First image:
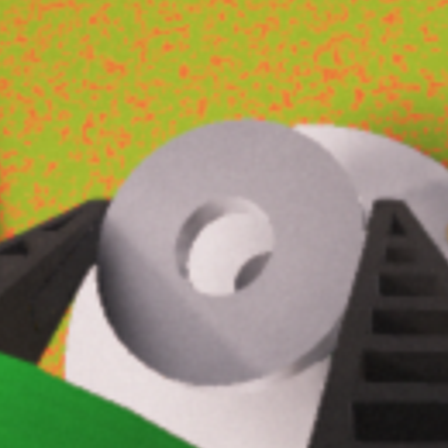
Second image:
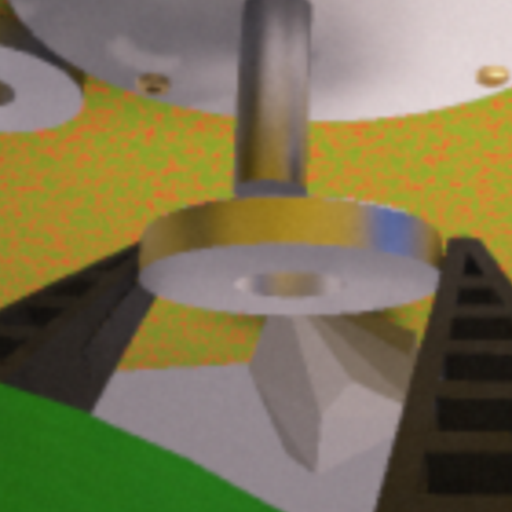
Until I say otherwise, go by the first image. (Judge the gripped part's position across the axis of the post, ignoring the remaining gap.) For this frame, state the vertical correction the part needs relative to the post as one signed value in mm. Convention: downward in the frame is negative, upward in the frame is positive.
-1.2 mm
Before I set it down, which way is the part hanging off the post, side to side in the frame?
Left
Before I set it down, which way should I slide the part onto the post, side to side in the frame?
Right
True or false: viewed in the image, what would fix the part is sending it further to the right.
True
